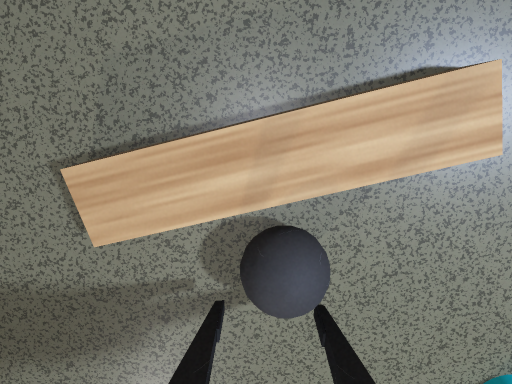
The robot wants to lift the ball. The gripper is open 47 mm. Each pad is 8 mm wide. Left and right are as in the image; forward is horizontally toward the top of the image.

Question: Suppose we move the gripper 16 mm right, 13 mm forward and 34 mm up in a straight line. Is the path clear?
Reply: Yes
